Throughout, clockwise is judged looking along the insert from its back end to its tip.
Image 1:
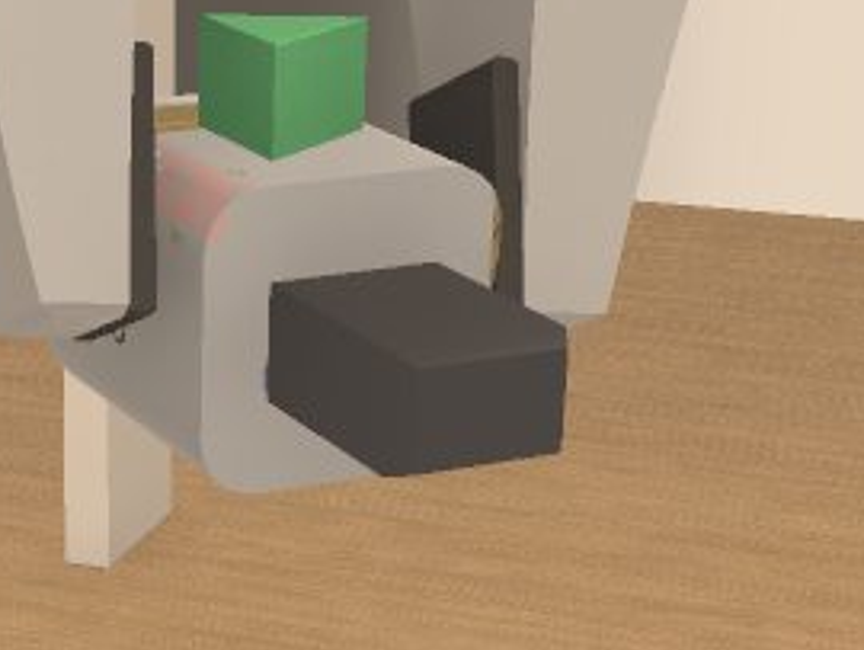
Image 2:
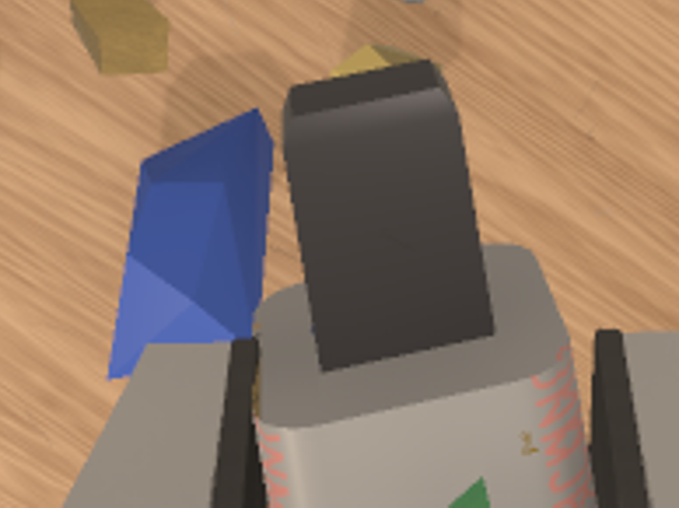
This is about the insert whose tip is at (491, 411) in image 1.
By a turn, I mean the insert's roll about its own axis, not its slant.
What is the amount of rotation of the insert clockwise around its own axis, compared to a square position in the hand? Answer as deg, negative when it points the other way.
+5.7
